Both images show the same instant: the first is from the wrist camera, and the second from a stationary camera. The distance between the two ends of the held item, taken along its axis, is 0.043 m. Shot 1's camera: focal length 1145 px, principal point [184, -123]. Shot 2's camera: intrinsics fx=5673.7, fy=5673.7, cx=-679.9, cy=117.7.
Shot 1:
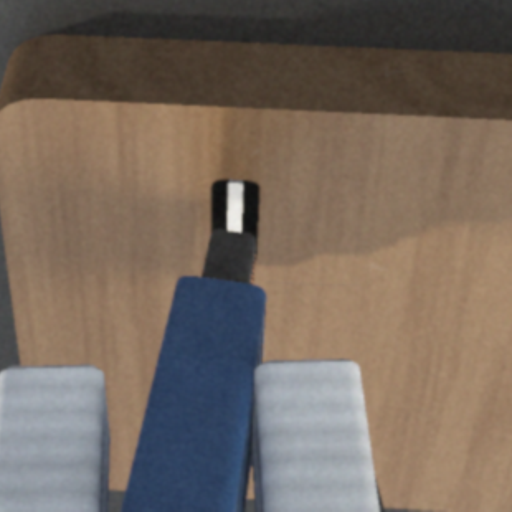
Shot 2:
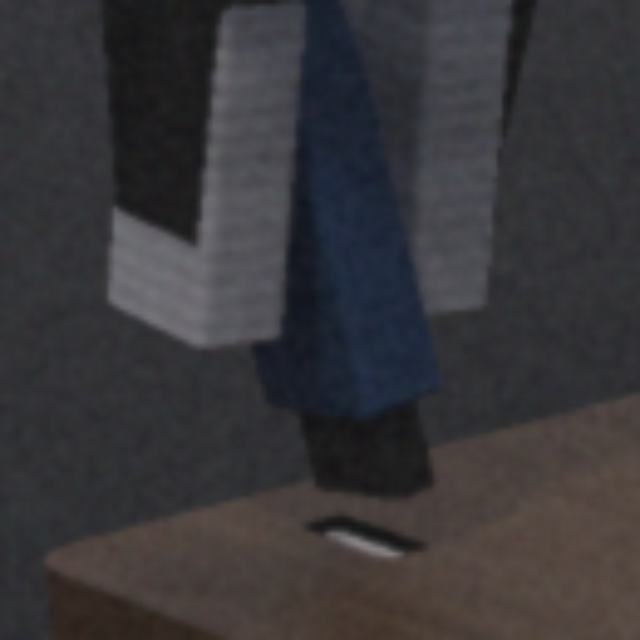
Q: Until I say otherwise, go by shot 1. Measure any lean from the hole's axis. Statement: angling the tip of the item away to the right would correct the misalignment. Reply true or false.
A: false

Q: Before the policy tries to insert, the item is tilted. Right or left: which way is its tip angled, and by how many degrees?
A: Right, 6 degrees

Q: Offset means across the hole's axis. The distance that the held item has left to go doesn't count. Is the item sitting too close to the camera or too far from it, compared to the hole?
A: Too far

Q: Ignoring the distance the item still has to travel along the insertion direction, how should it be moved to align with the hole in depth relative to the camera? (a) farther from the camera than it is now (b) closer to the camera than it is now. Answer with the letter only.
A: b

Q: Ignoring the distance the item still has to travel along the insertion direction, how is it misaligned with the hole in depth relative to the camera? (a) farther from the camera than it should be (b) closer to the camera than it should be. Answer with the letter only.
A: a

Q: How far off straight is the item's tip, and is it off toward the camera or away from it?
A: 8°, away from the camera

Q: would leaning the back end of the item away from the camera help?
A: yes

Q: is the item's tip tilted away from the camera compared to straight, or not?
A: yes
